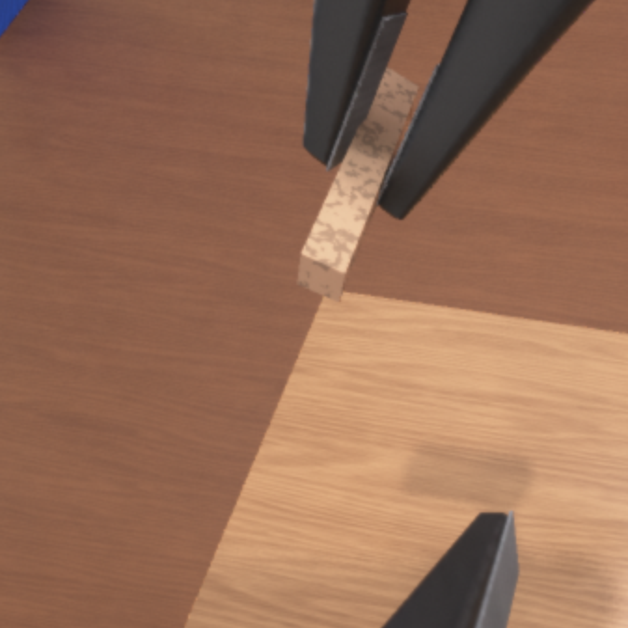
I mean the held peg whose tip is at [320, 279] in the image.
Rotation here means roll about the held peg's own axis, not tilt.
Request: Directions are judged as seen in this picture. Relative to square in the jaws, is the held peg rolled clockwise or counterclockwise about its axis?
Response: counterclockwise
